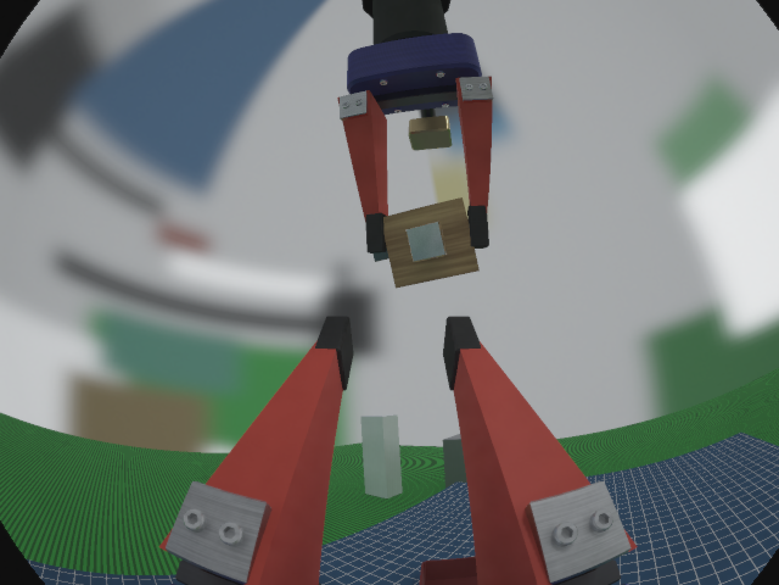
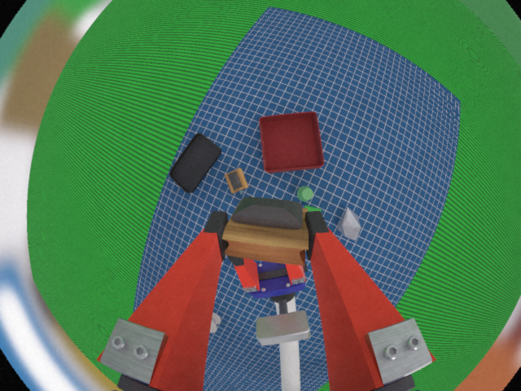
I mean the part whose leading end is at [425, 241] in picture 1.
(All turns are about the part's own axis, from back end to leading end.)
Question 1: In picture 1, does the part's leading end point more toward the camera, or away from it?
Toward

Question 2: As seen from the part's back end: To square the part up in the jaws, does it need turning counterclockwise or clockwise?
Counterclockwise
